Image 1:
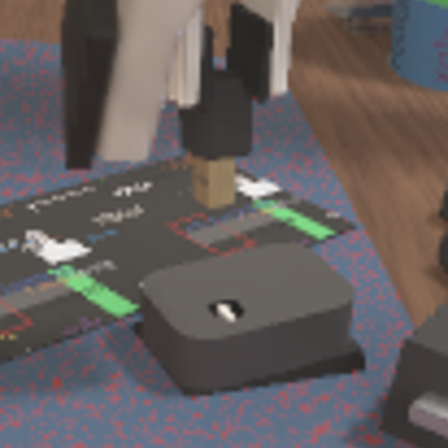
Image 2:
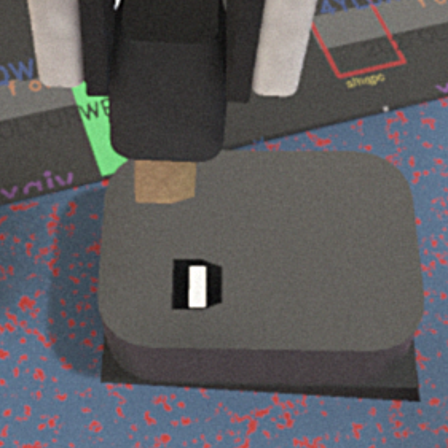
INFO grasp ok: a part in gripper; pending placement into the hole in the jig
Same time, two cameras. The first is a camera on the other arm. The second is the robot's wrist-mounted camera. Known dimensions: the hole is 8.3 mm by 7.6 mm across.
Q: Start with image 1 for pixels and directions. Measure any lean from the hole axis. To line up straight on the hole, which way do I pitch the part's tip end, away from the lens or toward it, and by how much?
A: Away from the lens, 8.9°

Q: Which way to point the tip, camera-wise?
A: Away from the camera.
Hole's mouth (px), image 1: [227, 310]
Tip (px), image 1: [215, 201]
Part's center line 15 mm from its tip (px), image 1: [215, 137]
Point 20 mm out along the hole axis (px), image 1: [230, 236]
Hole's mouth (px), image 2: [197, 284]
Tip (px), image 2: [165, 179]
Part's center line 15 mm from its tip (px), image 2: [168, 98]
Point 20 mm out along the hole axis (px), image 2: [194, 221]
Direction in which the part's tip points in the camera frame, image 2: [-0.02, 0.67, 0.74]
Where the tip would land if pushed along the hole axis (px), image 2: [174, 276]
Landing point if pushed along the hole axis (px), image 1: [211, 310]
